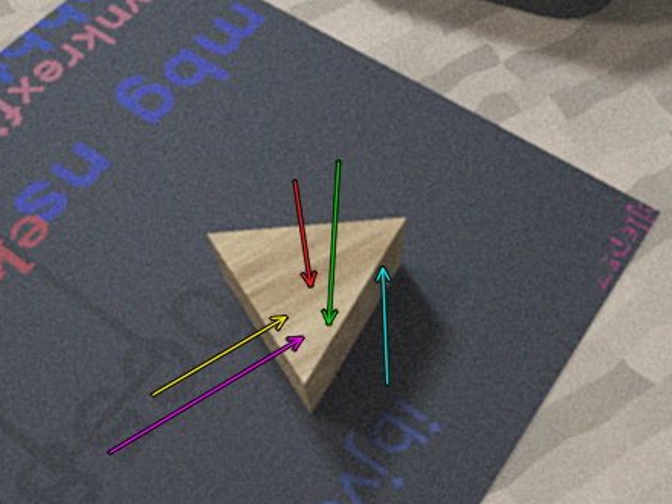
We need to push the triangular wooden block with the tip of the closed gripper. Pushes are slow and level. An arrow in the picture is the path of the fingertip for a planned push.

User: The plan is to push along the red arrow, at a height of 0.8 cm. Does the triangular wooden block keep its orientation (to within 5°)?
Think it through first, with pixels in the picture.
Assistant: The push goes from (294, 181) to (310, 285).
In the picture, it goes mostly down.
The center of mass is at (309, 296). Projected to the push's height, it's at (310, 303).
The push's line passes through the center of mass.
Pushing down, through the center of mass, slides it with almost no turn.
Answer: Yes.
